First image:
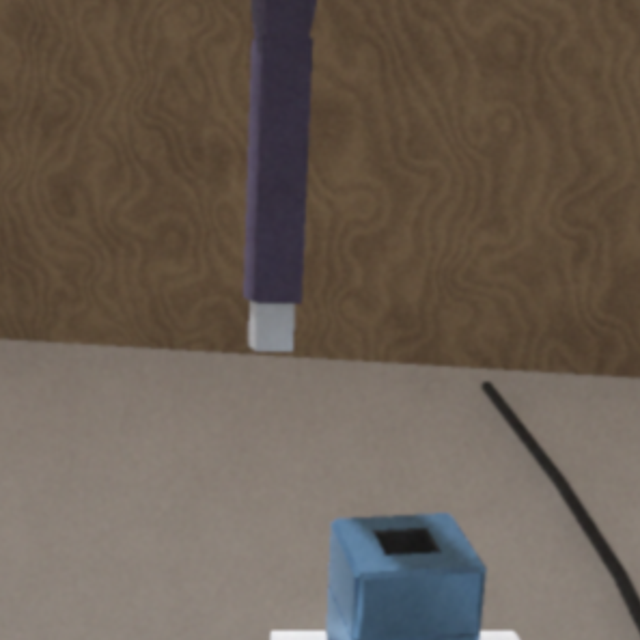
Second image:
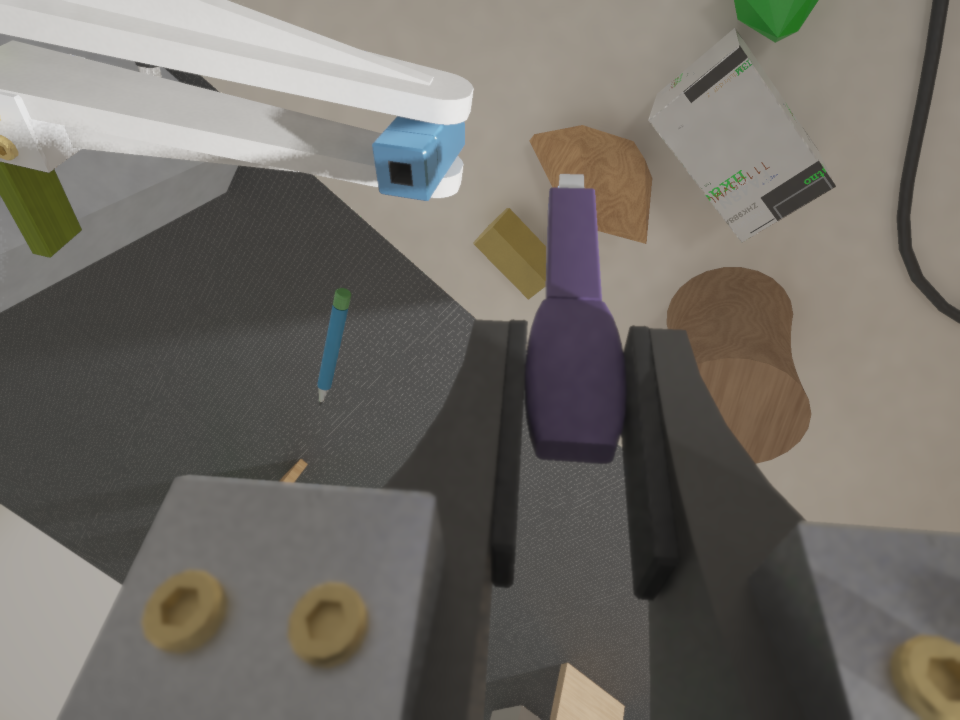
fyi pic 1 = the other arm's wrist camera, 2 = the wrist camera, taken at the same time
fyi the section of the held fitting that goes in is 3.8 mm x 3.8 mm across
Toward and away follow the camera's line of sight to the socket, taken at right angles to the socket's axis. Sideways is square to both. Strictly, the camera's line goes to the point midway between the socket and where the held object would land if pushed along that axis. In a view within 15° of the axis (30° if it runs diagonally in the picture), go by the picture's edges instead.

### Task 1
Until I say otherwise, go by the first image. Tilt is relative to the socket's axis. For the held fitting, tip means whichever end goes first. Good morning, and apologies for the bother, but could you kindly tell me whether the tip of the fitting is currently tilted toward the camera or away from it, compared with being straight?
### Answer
Toward
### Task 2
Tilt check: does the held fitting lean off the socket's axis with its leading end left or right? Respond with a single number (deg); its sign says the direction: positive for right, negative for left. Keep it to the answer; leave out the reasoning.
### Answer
0
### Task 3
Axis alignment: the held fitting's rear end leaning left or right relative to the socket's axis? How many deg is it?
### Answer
0 deg
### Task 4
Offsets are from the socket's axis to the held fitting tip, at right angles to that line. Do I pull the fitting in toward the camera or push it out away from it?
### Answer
Pull it in toward the camera, 30 mm.
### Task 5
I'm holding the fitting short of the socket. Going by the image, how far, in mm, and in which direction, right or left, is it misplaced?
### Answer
13 mm, left
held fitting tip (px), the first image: (270, 348)
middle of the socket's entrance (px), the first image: (406, 541)
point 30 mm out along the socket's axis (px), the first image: (432, 162)
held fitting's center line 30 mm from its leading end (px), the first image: (282, 29)
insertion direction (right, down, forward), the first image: [-0.01, 0.91, 0.42]
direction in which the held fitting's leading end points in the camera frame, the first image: [-0.03, 0.97, 0.24]
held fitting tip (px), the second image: (570, 184)
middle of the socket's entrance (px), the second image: (400, 173)
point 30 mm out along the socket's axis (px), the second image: (328, 269)
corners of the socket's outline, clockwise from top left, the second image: (388, 161), (410, 164), (412, 185), (391, 182)
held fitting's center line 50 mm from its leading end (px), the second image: (575, 450)
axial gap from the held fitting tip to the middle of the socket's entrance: 6 mm
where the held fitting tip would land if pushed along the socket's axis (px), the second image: (576, 167)
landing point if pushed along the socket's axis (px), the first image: (269, 403)
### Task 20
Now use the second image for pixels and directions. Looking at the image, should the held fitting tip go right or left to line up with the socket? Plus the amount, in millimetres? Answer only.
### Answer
left, 26 mm
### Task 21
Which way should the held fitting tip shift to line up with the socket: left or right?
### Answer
left
